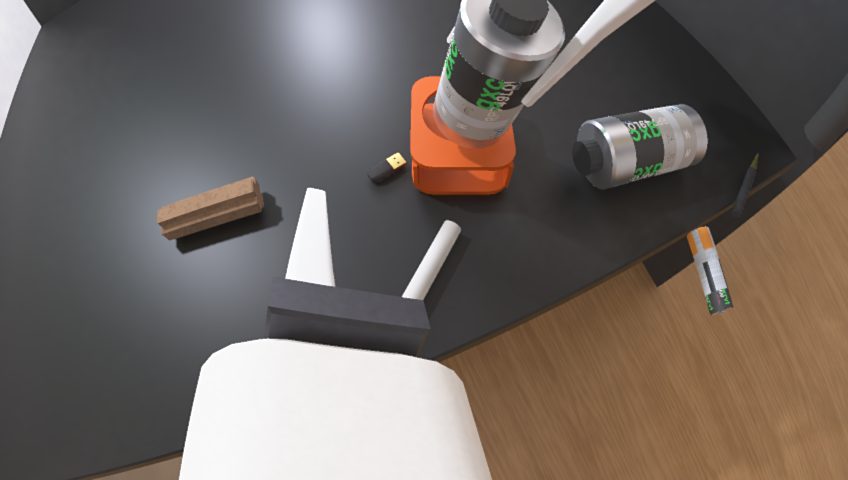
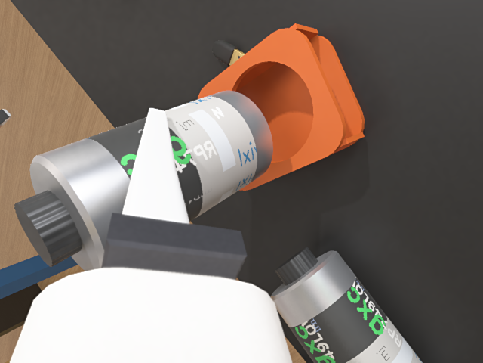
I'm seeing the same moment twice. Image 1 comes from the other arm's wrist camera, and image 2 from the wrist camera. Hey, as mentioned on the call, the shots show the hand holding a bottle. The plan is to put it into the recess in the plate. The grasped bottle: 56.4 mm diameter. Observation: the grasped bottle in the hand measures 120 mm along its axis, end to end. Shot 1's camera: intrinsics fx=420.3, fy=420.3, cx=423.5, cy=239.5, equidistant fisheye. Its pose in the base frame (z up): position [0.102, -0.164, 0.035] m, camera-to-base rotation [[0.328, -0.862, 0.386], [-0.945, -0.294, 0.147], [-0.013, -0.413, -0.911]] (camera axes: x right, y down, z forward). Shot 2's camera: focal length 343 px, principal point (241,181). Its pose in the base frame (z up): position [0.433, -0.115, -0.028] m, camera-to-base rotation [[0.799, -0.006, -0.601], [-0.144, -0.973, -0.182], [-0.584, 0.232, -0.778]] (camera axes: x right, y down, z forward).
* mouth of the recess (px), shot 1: (461,111)
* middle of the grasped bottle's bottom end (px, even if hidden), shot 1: (471,115)
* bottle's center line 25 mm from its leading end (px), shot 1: (479,97)
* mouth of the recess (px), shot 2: (267,113)
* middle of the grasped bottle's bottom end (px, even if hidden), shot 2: (238,136)
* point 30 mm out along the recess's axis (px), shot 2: (238,118)
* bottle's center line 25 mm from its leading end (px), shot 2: (208,150)
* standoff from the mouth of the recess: 15 mm
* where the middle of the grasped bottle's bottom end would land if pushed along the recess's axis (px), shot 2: (251,133)
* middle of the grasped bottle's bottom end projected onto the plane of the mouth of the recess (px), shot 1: (469,127)
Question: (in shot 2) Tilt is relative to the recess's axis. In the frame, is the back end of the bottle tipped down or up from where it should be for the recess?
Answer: down
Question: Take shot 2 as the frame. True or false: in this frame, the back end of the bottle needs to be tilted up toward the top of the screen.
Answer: True
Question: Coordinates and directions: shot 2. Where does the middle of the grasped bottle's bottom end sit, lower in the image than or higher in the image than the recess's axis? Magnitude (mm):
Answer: 10 mm lower
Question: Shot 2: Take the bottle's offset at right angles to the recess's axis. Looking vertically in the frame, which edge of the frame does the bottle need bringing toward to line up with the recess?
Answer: The top edge
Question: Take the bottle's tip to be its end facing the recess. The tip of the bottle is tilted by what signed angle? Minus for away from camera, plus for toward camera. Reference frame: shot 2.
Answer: +9°
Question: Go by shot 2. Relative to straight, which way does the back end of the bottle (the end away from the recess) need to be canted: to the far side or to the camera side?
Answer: Camera side
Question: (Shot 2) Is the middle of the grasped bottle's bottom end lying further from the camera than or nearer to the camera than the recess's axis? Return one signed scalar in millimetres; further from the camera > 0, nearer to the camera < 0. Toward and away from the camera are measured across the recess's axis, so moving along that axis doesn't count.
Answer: 14
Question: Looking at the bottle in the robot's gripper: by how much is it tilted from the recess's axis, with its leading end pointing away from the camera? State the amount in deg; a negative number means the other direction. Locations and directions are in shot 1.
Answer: 11
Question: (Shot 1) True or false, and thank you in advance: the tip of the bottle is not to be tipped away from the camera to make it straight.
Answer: True
